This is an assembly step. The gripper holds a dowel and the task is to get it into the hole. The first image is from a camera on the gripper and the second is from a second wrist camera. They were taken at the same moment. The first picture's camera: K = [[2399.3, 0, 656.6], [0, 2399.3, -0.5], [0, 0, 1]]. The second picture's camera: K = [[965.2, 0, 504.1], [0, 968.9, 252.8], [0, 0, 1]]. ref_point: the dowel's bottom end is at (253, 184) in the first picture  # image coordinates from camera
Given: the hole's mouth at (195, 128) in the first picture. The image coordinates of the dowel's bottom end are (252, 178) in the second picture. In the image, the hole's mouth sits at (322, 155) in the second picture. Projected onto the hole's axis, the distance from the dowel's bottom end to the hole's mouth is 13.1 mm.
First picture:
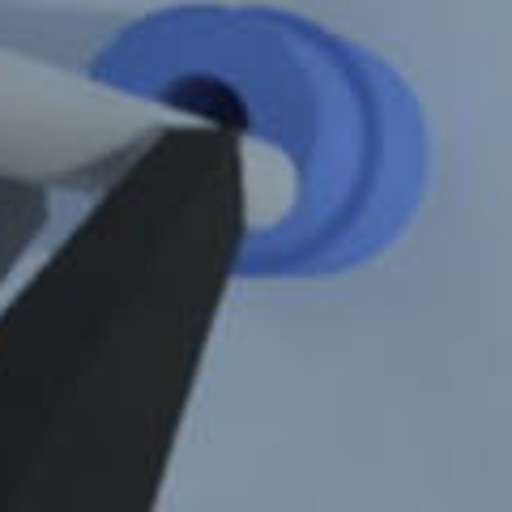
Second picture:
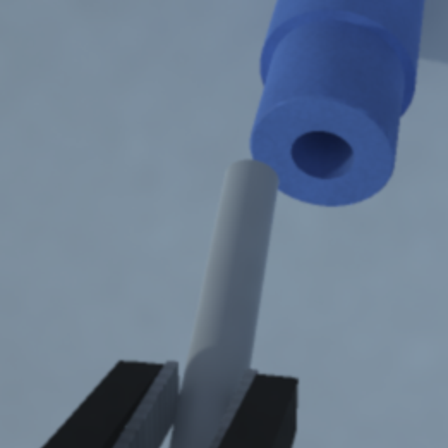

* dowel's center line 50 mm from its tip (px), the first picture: (43, 126)
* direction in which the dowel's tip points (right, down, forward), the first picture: [0.11, 0.15, 0.98]
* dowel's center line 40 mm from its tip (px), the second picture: (209, 414)
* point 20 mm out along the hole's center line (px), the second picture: (305, 244)
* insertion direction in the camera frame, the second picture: [0.00, -0.72, 0.69]
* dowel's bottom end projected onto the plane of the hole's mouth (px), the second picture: (267, 122)
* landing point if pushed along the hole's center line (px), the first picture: (285, 190)

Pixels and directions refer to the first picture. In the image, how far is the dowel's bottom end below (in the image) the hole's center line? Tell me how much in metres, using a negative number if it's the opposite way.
0.006

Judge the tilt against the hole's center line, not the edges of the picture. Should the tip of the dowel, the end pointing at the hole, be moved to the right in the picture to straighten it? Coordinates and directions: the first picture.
No

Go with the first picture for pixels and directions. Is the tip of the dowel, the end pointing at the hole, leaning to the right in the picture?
Yes

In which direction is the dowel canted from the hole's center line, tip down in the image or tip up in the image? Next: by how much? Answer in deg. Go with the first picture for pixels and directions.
down, 2°

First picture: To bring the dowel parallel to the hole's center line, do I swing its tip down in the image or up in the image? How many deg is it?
up, 2°
